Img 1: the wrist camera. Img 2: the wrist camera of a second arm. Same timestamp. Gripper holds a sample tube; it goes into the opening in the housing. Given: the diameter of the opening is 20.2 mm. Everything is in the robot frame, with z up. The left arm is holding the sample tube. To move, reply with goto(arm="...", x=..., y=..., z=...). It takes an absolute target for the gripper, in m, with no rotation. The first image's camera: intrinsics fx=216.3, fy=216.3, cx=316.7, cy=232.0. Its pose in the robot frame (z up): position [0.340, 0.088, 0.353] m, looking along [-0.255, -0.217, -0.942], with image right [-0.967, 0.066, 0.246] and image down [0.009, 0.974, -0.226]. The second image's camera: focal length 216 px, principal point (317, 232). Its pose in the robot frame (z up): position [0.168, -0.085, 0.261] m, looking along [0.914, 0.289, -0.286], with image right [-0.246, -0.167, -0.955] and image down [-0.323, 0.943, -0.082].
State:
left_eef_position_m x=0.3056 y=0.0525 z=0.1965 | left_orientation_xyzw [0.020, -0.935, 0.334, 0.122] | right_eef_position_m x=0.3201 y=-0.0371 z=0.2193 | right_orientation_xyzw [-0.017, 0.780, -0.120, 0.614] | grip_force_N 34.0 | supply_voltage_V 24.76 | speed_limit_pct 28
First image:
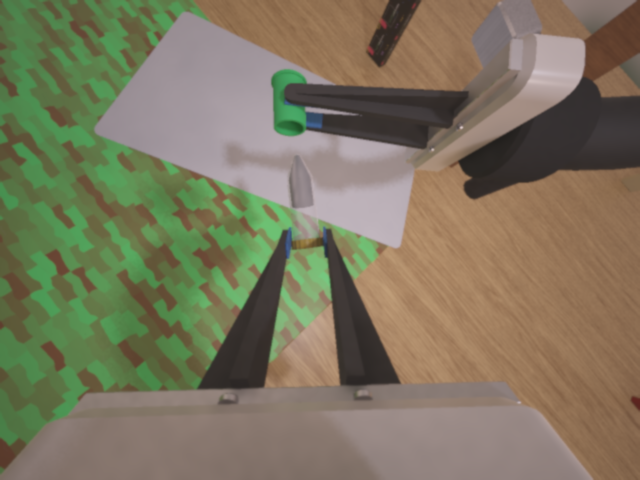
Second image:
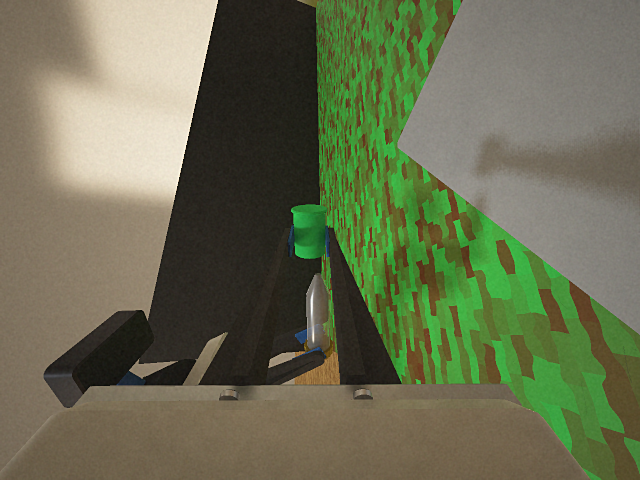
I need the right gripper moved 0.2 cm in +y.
goto(arm="right", x=0.3201, y=-0.0351, z=0.2193)
